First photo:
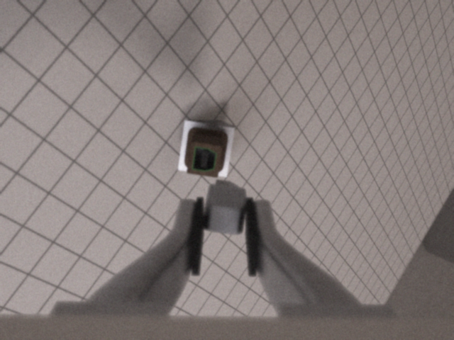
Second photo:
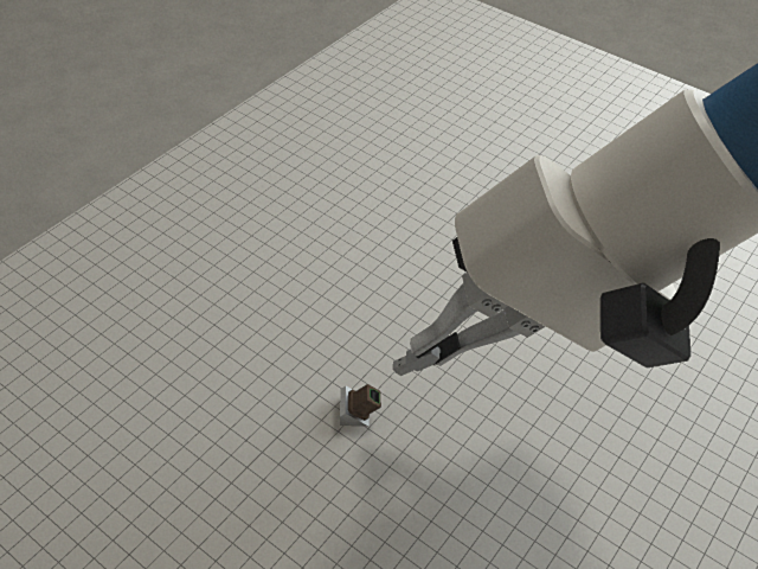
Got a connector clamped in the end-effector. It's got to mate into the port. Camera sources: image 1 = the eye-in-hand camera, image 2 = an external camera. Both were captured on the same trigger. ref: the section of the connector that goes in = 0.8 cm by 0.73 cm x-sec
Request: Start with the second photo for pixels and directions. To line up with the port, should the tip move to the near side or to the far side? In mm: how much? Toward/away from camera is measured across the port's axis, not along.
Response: Far side, 4.4 mm
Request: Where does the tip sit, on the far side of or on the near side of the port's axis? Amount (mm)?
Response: Near side, 4.4 mm
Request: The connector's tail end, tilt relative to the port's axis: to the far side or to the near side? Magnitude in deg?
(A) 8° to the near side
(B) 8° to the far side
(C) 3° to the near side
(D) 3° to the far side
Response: C
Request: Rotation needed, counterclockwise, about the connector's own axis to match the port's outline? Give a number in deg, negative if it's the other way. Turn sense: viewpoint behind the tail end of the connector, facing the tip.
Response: -1
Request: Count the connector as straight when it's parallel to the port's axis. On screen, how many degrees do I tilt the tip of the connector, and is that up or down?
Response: 6°, down
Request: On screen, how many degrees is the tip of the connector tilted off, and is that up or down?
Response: 6°, up
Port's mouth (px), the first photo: [204, 159]
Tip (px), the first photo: [226, 193]
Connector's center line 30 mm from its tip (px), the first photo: [224, 220]
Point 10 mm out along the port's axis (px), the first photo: [203, 167]
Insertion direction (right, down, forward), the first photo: [-0.01, -0.29, 0.96]
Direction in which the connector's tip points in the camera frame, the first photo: [0.01, -0.18, 0.98]
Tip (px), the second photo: [396, 368]
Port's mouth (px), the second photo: [374, 395]
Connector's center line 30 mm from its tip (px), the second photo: [435, 351]
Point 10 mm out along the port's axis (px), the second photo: [385, 388]
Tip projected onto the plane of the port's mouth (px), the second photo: [364, 387]
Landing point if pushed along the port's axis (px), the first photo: [225, 167]
